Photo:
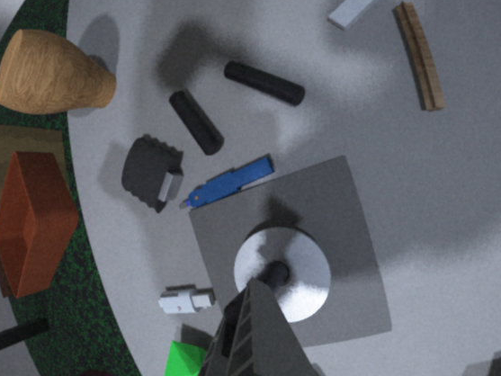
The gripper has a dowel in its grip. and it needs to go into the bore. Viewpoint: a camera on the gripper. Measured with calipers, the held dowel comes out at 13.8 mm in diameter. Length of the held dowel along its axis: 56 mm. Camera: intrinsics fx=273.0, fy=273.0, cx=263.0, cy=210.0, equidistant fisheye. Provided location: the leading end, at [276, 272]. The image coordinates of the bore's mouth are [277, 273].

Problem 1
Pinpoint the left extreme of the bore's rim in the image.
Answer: [266, 271]
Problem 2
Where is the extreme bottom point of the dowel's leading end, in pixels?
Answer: [276, 280]
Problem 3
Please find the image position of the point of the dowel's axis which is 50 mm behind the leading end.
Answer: [243, 311]
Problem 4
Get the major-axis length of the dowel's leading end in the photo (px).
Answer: 19 px
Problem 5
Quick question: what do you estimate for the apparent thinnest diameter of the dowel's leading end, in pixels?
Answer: 17 px
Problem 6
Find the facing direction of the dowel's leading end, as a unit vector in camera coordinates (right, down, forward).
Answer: [0.32, -0.13, 0.94]
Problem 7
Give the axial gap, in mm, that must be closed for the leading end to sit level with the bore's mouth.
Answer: 3.8 mm
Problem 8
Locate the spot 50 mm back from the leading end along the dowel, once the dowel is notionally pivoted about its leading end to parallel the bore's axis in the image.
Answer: [241, 306]
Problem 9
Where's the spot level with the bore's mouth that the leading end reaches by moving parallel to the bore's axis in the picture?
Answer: [278, 270]
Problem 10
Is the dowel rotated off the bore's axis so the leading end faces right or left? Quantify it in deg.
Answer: Left, 1°
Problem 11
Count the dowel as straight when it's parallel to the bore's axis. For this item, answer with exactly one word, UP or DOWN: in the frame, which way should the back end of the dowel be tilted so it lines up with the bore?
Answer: UP
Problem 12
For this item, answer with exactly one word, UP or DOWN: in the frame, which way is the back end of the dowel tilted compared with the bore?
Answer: DOWN
